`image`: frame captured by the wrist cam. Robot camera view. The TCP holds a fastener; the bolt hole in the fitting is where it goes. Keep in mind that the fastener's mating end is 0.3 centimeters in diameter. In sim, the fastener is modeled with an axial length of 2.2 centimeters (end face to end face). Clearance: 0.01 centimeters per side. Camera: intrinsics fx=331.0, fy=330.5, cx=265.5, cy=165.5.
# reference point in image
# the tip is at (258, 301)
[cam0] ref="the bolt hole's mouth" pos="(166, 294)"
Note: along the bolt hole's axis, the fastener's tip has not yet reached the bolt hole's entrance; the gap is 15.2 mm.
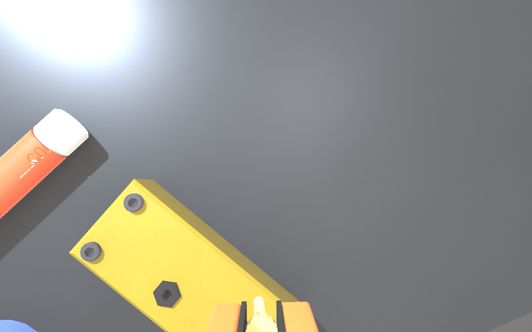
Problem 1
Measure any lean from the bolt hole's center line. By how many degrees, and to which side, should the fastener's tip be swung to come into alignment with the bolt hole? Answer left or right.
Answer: 2 degrees, left
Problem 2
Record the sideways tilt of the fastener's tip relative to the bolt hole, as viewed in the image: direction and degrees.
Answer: Right, 2°
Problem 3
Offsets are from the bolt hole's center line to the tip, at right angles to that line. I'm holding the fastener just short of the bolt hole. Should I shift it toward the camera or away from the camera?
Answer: I should shift it away from the camera.
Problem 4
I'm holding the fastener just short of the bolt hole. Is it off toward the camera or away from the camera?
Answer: It's off toward the camera.
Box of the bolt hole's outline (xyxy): [161, 289, 171, 300]
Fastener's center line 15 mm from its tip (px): (260, 321)
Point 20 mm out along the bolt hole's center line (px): (149, 320)
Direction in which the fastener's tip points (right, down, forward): [-0.05, 0.08, 1.00]
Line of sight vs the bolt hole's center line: 21°
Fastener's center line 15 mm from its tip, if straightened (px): (262, 323)
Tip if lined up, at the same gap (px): (154, 313)
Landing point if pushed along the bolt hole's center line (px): (256, 284)
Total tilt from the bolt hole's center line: 2°
